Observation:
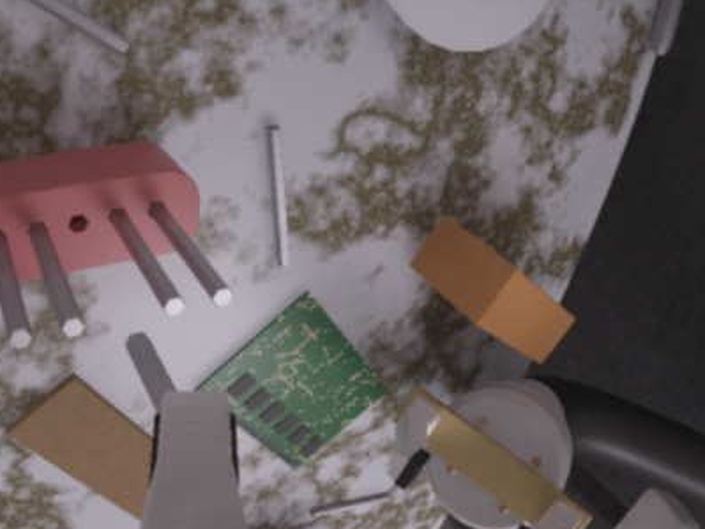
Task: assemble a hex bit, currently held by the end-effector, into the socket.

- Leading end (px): [136, 341]
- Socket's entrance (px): [78, 223]
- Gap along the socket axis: 62.4 mm
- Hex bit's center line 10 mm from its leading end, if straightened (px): [150, 368]
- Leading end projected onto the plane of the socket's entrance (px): [78, 223]
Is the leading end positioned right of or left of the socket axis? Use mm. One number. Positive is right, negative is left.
0.0
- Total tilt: 0°
